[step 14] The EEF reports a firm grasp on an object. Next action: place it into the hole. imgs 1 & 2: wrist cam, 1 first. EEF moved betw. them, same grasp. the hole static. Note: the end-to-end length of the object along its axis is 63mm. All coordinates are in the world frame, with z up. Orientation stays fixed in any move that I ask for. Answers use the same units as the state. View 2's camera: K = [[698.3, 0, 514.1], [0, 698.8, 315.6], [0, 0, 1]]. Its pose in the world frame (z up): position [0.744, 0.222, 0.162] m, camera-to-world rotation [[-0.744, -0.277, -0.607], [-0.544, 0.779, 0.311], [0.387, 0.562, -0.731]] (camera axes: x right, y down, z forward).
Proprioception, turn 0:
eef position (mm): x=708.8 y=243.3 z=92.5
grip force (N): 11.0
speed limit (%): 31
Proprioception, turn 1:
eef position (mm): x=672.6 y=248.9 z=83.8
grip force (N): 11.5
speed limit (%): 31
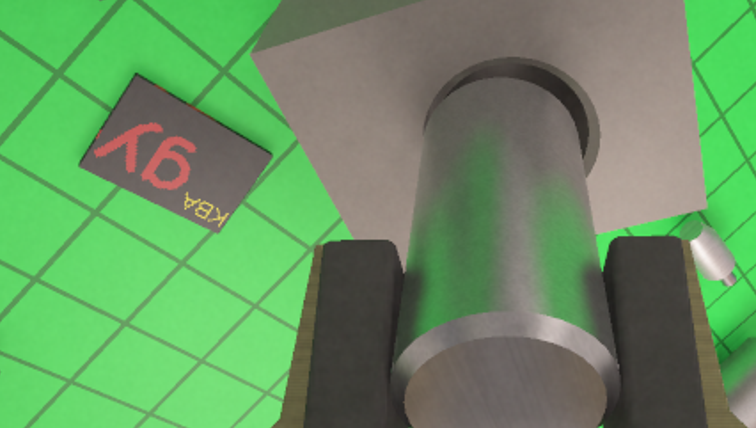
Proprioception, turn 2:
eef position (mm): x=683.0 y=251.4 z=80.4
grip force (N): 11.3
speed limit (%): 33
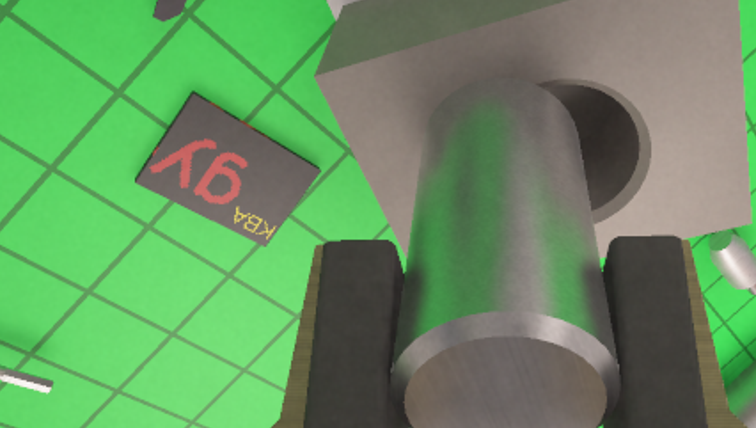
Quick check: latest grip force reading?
11.3 N
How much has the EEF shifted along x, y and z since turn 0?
x=-25.8 y=8.1 z=-12.1
